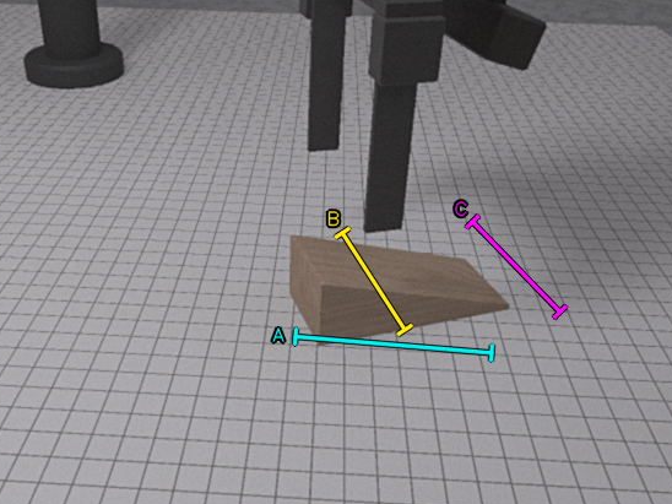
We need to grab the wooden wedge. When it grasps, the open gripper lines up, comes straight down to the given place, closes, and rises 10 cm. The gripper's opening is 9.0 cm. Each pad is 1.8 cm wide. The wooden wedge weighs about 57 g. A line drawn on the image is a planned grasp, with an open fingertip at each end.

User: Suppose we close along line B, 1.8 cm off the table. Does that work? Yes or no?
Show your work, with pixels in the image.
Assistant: Open fingertips: (342, 232) and (404, 329)
Way in: clear.
The fingers overlap it by 1.0 cm from their tips.
Width at the pads: 4.6 cm
Once gripped, the pads press on it head-on.
Weight: about 57 g
Center of mass: (373, 286), 0.2 cm horizontally from the middle of where it's gripped
The pads can hold that.
Answer: Yes
